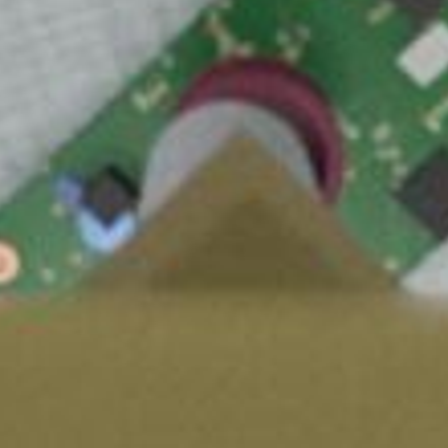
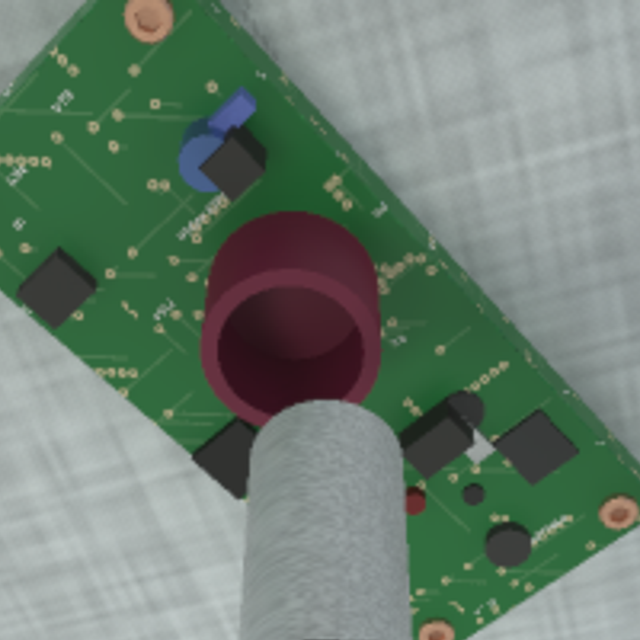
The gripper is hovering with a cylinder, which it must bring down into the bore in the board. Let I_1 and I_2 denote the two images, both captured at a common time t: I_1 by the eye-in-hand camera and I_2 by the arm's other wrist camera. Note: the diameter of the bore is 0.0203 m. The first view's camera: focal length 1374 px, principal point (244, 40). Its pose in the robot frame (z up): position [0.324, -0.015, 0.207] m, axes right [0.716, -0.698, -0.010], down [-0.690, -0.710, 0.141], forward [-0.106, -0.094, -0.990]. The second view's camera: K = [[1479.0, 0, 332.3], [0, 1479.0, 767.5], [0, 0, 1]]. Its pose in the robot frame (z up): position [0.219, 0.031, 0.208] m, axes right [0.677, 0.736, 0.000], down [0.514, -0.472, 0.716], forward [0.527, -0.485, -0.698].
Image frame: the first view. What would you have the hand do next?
Swing the cylinder's rear end 2.2° to the left, pivoting on its tip. Move the cylinder 3 mm to the right and 5 mm toward the bottom of the picture. Then slide it straight in.
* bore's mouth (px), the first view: (253, 164)
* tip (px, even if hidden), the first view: (228, 181)
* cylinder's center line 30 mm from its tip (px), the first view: (233, 260)
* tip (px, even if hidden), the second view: (326, 459)
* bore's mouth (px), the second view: (290, 354)
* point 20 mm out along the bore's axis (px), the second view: (287, 435)
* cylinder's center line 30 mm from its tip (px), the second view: (325, 625)
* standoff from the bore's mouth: 29 mm
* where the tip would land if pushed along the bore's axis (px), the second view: (327, 336)
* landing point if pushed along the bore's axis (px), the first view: (232, 128)
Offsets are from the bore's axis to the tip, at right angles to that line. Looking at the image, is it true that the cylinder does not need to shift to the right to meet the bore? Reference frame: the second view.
Yes
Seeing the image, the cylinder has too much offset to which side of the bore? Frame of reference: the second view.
The right
